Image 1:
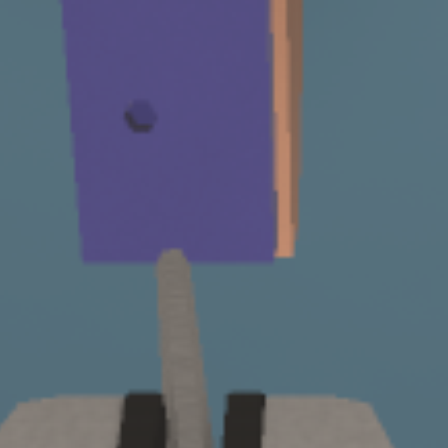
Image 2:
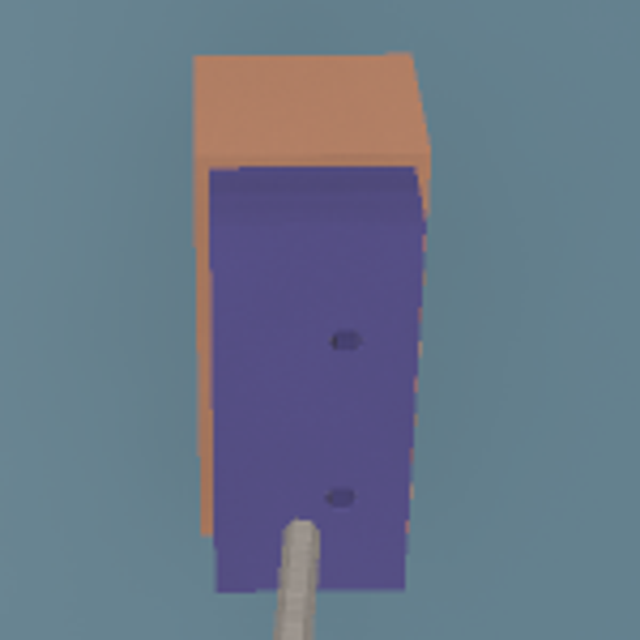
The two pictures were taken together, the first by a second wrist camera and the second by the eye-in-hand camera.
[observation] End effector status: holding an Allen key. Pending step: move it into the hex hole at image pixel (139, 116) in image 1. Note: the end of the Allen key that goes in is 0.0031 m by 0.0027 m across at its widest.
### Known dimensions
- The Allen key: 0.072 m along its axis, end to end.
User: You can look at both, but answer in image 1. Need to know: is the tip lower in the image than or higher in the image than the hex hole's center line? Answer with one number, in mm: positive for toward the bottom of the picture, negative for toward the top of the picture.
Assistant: 9.0
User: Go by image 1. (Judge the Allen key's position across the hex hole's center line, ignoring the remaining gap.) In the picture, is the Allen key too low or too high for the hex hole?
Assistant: It's too low in the picture.
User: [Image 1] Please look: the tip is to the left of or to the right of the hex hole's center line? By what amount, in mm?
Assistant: 6.5 mm right
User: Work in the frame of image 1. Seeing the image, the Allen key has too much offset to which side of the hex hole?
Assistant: The right
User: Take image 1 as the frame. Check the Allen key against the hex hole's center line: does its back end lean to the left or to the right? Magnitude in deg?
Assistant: 9° right
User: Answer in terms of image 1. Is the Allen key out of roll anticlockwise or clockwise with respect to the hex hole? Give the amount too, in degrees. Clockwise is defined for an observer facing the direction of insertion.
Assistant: Hard to tell from this view: probably between 24° clockwise and 9° anticlockwise. A closer look or another angle would help.
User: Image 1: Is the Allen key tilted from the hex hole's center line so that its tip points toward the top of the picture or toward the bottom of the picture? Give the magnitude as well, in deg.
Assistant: 0°
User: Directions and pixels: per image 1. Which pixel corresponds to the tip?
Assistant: (172, 263)
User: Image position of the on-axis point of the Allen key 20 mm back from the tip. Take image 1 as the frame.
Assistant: (178, 328)
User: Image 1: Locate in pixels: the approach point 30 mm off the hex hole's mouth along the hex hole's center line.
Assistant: (90, 174)
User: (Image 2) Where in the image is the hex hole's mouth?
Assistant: (346, 342)
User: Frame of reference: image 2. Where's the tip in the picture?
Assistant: (302, 529)
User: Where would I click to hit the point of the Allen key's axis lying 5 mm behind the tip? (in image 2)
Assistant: (297, 586)
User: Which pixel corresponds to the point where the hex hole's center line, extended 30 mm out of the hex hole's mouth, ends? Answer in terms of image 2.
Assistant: (379, 636)
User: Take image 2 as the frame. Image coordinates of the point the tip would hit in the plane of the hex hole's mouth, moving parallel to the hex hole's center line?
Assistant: (285, 278)
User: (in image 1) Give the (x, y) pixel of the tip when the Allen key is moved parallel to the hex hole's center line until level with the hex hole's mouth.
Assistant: (203, 198)
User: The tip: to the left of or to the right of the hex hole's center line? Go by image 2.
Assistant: left
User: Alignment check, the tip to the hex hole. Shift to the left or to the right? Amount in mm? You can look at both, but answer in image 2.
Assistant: 5.7 mm right
